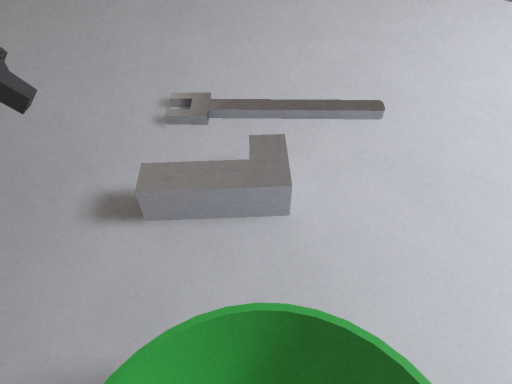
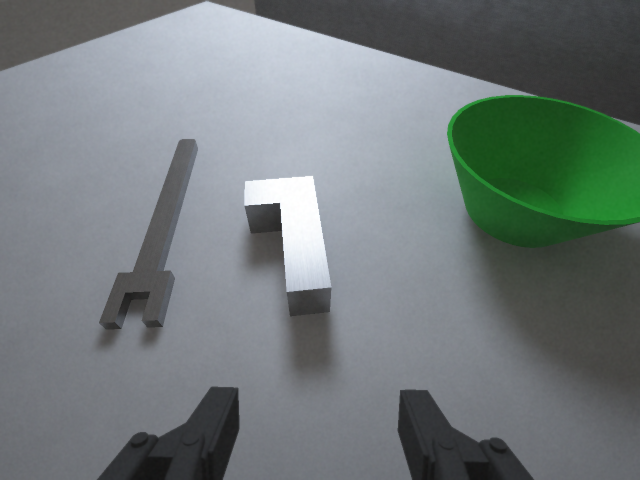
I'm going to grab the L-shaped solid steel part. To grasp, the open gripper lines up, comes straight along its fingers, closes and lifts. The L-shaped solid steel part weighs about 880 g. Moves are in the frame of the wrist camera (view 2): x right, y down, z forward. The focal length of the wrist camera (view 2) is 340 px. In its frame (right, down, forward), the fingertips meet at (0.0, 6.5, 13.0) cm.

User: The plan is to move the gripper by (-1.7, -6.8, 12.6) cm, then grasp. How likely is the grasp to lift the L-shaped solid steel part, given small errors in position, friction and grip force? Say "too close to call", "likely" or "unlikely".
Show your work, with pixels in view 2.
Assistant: Open fingertips: (256, 234) and (337, 235)
Their height above the table: 1.4 cm
Way in: clear.
The fingers overlap it by 3.8 cm from their tips.
Width at the pads: 2.7 cm
Once gripped, the pads press on it head-on.
Weight: about 880 g
Center of mass: (294, 232)
The pads can hold that.
Answer: likely

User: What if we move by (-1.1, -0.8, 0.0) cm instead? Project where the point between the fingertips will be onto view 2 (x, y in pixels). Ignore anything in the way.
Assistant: (290, 388)

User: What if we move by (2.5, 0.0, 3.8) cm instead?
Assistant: (369, 371)

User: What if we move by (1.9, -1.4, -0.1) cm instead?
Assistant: (368, 373)

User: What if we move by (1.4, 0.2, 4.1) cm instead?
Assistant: (346, 372)

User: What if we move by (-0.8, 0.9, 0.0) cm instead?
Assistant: (296, 432)

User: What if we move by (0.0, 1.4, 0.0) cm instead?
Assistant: (318, 446)
